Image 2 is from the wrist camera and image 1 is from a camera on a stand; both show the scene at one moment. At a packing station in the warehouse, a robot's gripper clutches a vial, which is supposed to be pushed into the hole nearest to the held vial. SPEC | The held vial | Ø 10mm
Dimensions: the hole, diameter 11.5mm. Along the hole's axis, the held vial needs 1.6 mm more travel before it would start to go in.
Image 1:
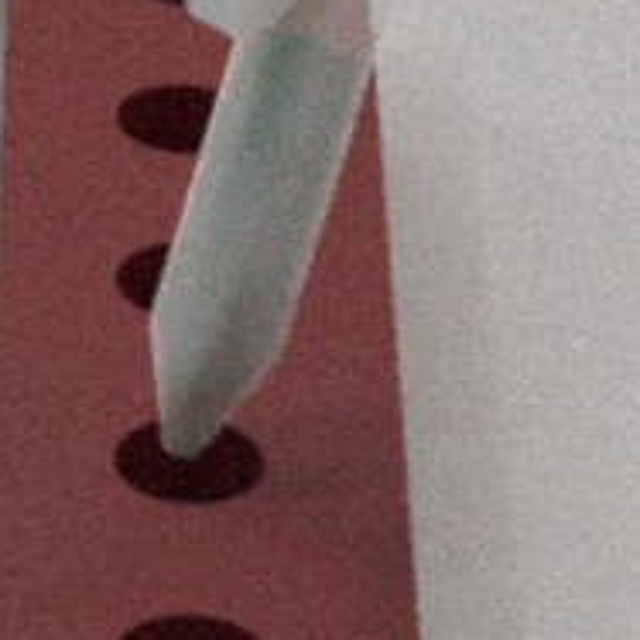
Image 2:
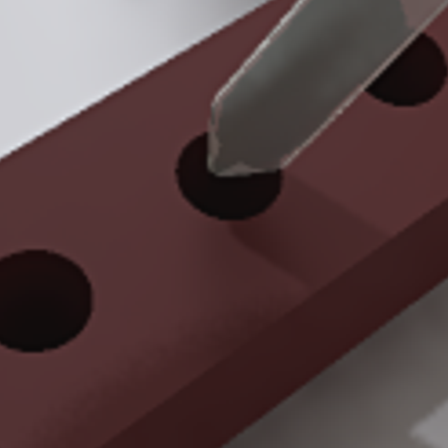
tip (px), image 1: [180, 450]
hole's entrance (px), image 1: [189, 460]
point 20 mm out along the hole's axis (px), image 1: [203, 236]
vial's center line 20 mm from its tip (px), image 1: [256, 204]
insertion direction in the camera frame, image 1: [-0.04, 0.86, 0.51]
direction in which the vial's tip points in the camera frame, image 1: [-0.28, 0.93, 0.24]
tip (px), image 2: [219, 166]
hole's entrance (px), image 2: [229, 174]
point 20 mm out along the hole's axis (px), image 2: [244, 68]
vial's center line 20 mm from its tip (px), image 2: [305, 74]
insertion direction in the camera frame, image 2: [-0.24, 0.44, 0.86]
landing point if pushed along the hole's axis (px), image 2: [218, 173]
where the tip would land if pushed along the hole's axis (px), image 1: [179, 468]
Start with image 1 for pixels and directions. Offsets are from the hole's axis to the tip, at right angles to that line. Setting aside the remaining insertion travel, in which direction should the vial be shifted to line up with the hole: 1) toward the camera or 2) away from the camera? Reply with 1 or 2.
2
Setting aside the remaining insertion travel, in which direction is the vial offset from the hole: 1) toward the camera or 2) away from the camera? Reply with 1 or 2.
1
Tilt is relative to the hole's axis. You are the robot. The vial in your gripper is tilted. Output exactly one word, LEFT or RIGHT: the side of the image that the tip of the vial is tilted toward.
LEFT
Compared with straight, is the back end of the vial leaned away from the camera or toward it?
Away from the camera
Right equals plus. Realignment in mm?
0.7 mm
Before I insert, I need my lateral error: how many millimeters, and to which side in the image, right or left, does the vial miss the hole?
0.7 mm, left
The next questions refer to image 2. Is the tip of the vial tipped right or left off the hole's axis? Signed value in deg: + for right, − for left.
-20.7
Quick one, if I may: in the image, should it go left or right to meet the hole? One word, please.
right
